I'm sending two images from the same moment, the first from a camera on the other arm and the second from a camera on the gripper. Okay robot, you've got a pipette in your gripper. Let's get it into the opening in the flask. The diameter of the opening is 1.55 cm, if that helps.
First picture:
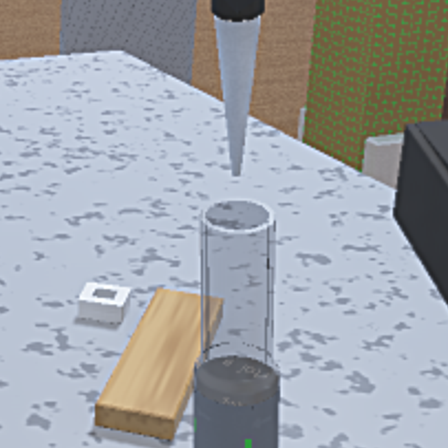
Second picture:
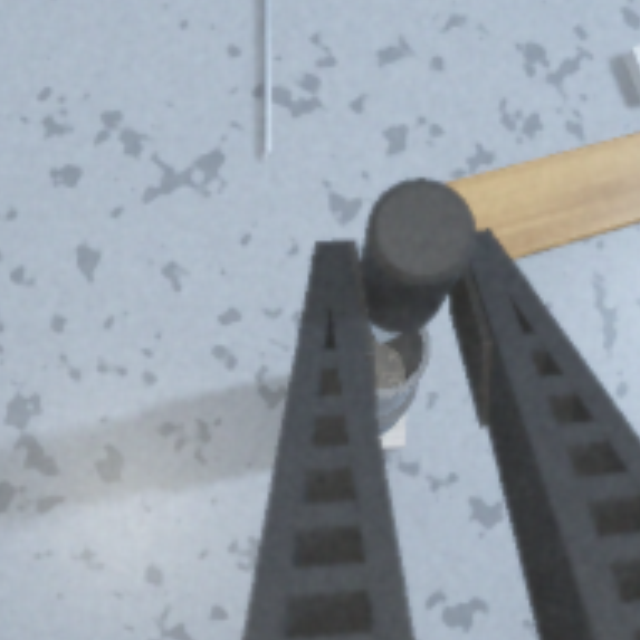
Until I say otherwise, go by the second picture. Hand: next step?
It's lined up and straight, so guide it straight in.
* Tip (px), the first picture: (236, 174)
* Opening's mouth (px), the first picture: (237, 215)
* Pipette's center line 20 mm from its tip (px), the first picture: (236, 99)
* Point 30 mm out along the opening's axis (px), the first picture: (238, 104)
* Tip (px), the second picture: (381, 337)
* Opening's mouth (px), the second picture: (381, 347)
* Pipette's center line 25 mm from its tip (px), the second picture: (390, 312)
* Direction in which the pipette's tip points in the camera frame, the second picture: [-0.01, 0.26, 0.97]
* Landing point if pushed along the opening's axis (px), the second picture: (377, 346)
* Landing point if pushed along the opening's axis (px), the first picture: (235, 216)
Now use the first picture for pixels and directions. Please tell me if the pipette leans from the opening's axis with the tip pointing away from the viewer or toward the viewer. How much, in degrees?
0°
